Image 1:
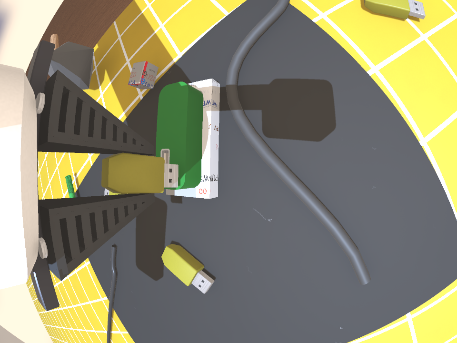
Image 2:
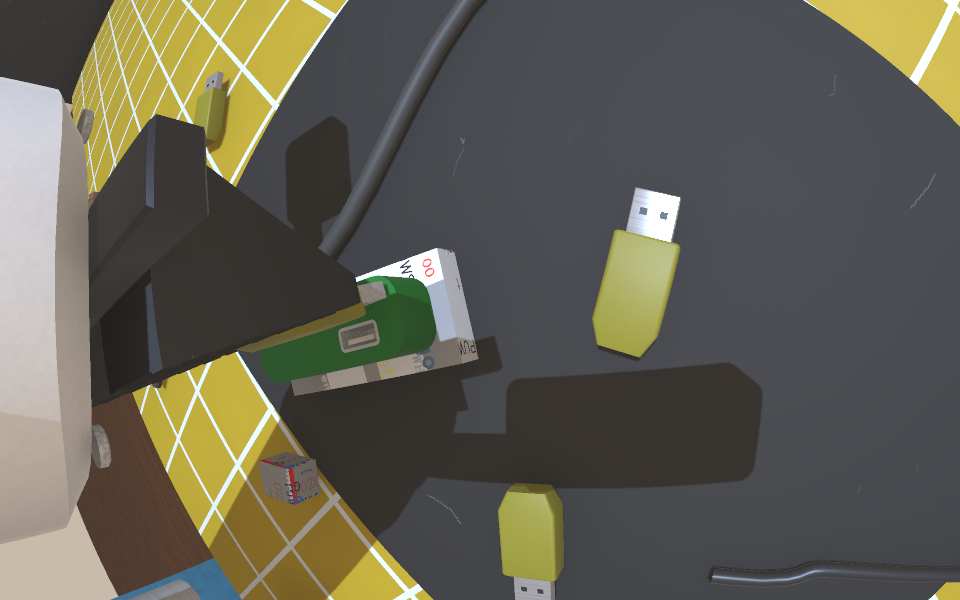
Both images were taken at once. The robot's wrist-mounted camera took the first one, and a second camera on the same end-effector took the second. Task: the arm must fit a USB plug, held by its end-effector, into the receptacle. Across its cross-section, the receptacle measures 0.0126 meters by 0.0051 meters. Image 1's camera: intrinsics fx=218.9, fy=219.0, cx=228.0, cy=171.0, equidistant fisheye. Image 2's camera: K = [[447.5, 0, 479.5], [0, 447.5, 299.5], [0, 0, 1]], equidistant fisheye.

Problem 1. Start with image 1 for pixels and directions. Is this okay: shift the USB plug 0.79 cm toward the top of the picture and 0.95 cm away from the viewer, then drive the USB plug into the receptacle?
No. Tilt the USB plug's rear end 3° toward the bottom of the picture and 8° toward the viewer, pivoting on its tip. Turn it 2° clockwise, as seen from its rear end. Then make that move, and guide it straight in.
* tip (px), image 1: (175, 176)
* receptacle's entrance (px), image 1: (164, 161)
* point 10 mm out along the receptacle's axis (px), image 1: (152, 160)
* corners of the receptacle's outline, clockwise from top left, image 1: (161, 150), (168, 150), (168, 172), (161, 172)
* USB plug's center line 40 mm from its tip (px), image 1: (107, 172)
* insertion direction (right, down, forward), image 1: [0.42, 0.00, 0.91]
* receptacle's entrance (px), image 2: (358, 336)
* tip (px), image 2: (368, 295)
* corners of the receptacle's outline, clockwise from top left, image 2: (340, 332), (373, 322), (377, 341), (343, 349)
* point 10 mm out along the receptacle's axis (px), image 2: (333, 339)
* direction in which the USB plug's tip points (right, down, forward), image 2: [0.43, -0.16, 0.89]
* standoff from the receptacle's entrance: 0.19 cm
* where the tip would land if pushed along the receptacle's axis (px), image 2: (372, 295)
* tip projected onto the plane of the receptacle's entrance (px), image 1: (177, 176)
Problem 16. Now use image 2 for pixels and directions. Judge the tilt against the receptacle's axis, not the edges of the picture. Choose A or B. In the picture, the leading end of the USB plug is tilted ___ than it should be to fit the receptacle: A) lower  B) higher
B
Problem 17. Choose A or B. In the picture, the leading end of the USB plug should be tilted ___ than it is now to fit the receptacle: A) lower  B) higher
A
